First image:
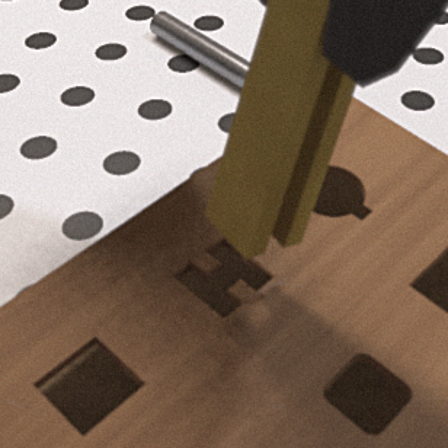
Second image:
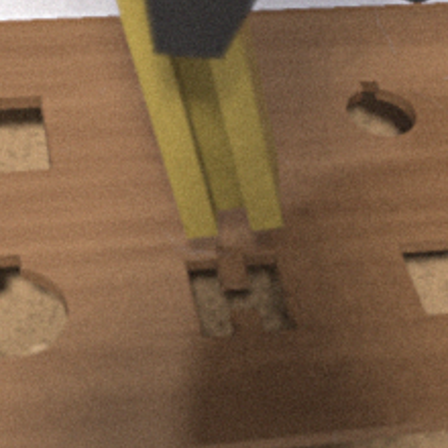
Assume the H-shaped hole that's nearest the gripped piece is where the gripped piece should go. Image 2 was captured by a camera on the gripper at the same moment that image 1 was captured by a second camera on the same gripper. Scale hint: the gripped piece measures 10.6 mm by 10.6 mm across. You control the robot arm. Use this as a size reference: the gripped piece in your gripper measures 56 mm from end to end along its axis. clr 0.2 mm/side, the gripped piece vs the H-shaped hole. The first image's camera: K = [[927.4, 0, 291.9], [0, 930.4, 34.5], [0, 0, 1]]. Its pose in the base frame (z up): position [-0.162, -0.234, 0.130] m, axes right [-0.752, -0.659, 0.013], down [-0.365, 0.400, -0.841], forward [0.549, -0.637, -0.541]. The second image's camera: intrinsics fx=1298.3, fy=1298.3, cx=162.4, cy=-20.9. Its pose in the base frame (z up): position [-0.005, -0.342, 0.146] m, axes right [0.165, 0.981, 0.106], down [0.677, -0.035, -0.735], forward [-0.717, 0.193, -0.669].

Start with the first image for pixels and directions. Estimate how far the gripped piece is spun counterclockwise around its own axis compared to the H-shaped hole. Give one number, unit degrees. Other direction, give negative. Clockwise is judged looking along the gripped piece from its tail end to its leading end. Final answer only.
-11
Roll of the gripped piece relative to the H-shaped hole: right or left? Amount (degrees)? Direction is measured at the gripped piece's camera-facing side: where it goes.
left, 11°
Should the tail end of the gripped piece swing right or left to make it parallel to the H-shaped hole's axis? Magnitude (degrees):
left, 11°
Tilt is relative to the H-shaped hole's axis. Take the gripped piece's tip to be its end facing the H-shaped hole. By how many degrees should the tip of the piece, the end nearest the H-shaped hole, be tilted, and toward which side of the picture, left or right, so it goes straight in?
11° to the right
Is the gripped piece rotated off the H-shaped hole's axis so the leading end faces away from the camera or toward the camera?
toward
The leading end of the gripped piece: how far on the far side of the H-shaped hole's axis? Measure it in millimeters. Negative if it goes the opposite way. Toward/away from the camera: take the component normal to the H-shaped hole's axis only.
-1
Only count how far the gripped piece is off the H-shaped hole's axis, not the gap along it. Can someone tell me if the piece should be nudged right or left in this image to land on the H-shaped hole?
It should be nudged left.
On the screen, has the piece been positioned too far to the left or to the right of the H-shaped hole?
It has been positioned too far to the right.
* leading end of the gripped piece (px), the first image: [251, 232]
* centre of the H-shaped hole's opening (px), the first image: [224, 276]
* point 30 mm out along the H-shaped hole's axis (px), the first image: [233, 135]
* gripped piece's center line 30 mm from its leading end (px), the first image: [308, 56]
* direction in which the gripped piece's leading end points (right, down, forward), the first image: [-0.28, 0.88, 0.38]
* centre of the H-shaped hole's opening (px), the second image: [241, 292]
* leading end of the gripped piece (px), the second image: [234, 199]
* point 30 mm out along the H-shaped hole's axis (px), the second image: [277, 100]
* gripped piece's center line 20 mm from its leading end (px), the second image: [202, 73]
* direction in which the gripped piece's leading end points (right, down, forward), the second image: [0.20, 0.75, 0.62]
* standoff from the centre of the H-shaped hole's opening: 12 mm
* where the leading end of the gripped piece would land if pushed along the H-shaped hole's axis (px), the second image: [222, 269]
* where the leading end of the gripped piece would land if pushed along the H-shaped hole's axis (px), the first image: [246, 283]
